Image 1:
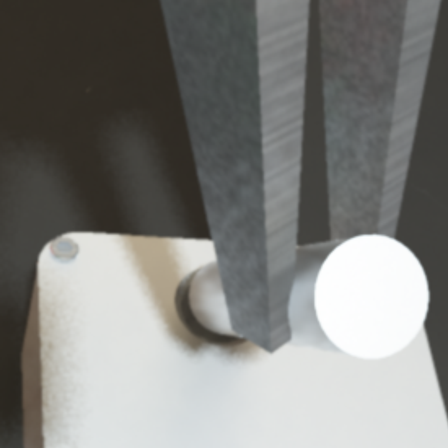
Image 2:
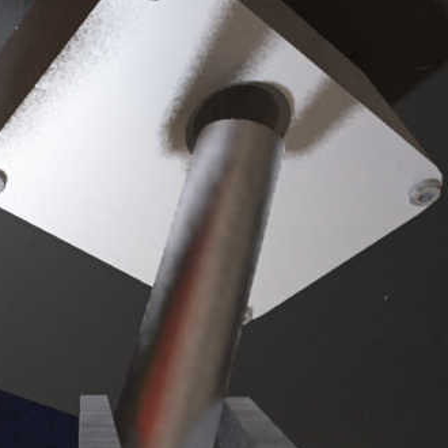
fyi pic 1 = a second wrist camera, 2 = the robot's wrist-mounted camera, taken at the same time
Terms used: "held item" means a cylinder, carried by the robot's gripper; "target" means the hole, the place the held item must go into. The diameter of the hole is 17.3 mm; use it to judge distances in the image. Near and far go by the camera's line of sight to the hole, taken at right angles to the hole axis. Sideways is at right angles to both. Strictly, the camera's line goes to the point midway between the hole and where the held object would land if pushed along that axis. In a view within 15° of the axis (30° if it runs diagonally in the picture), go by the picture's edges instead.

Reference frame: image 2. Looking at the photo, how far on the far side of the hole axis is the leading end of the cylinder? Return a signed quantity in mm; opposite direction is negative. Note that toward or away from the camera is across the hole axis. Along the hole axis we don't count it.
0.2
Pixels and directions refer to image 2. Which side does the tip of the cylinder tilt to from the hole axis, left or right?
right
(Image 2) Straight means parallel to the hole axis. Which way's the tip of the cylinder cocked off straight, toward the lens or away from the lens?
Toward
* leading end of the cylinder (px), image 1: (226, 296)
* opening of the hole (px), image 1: (219, 305)
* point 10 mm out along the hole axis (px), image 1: (232, 282)
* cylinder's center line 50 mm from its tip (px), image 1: (301, 296)
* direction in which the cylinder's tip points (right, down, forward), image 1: [-0.35, -0.04, 0.94]
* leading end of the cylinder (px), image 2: (240, 145)
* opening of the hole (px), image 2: (237, 127)
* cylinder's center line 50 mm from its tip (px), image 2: (175, 383)
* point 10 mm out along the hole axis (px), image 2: (249, 156)
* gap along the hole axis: 5.6 mm
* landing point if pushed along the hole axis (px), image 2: (233, 130)
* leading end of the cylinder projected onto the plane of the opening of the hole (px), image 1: (219, 308)
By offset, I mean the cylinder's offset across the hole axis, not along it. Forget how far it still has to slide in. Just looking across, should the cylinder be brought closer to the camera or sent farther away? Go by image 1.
farther away
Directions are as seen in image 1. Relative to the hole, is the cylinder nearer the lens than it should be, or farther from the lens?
Nearer
